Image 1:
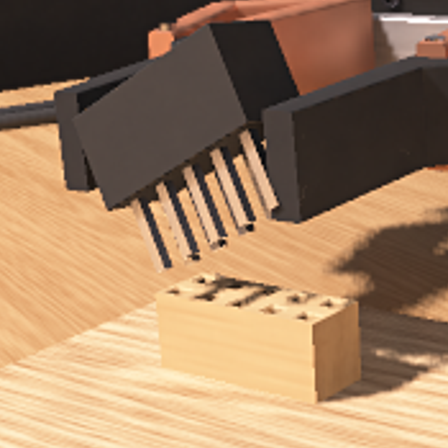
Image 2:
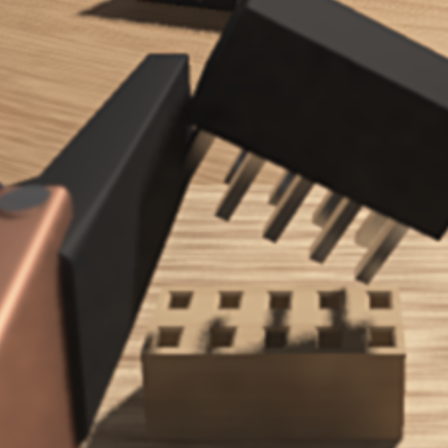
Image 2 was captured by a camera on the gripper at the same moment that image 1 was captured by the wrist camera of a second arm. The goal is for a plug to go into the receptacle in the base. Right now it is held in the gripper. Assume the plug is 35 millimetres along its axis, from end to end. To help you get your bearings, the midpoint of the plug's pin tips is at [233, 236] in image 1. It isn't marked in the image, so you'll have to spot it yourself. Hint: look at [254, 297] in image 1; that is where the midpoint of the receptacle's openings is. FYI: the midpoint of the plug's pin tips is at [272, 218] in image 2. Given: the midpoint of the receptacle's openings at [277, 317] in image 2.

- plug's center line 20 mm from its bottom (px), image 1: [194, 138]
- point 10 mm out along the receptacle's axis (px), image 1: [250, 247]
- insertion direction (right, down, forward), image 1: [0.03, 0.94, 0.34]
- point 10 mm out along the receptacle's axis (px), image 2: [275, 262]
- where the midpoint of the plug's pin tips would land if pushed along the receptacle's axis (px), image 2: [274, 291]
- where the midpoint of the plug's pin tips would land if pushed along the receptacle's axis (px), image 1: [238, 306]
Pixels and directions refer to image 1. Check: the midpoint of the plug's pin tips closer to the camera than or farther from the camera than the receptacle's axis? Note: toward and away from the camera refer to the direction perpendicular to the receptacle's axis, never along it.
closer
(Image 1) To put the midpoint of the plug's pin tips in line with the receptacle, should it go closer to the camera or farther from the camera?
farther
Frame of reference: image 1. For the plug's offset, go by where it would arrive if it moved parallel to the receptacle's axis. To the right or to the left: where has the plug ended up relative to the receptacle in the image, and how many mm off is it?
To the left, 3.2 mm
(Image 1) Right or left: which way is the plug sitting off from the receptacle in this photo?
left
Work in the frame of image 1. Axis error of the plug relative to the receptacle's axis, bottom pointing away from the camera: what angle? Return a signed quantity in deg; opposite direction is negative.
-24
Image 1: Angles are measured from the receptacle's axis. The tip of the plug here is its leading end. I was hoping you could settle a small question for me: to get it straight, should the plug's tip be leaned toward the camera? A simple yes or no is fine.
No
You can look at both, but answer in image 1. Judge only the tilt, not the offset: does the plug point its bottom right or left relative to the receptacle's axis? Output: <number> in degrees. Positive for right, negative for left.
18
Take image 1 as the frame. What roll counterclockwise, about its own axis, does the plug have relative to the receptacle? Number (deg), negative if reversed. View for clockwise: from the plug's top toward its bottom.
0
